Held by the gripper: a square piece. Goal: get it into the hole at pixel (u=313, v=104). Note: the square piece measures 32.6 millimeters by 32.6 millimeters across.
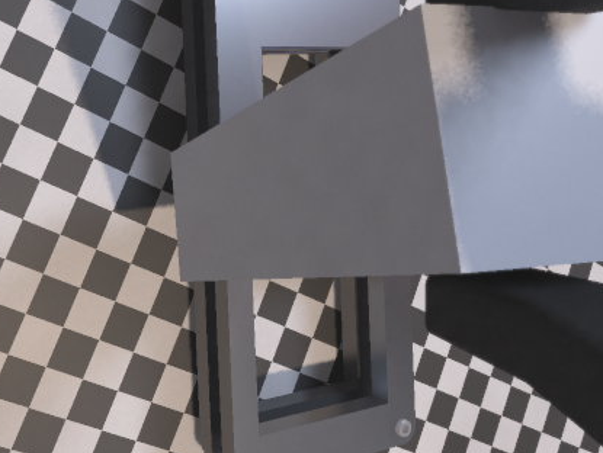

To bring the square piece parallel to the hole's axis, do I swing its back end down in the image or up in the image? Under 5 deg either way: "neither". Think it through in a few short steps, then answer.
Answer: Tip at (234, 213)
50 mm back along its center line: (328, 188)
If it were straight, that would be at (358, 241)
The difference has a component of 50.8 px up in the image
At about 5.07 px/mm, that's 50.8 / 5.07 = 10.0 mm
Its back end leans asin(10.0 / 50) = 12° that way, so its tip points down in the image
So: down
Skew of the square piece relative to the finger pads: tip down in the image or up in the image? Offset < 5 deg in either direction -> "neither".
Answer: down
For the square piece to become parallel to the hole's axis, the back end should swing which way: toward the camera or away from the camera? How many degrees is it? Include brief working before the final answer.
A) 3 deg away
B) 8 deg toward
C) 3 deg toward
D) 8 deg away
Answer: Tip at (234, 213)
50 mm back along its center line: (328, 188)
If it were straight, that would be at (358, 241)
The difference has a component of 28.0 px toward the camera
At about 4.12 px/mm, that's 28.0 / 4.12 = 6.8 mm
Its back end leans asin(6.8 / 50) = 8° that way, so its tip points away from the camera
So: D
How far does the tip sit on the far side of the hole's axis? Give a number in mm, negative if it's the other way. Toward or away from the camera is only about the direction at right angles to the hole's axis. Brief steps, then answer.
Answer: Tip at (234, 213), hole at (313, 104)
Gap along the axis ≈ 12.1 mm
Pushed straight in, it lands at (213, 208)
Its miss has a component of 92.7 px toward the camera
Scale that way ≈ 3.02 px/mm
Offset = 92.7 / 3.02 = 30.7 mm
So: -30.7
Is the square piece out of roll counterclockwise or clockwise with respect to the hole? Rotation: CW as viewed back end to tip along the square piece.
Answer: clockwise
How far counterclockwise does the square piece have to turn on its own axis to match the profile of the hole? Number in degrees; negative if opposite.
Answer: +3
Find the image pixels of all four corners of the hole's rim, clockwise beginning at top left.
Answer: (263, 48), (357, 48), (361, 157), (267, 164)
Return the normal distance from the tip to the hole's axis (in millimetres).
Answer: 44.0 mm
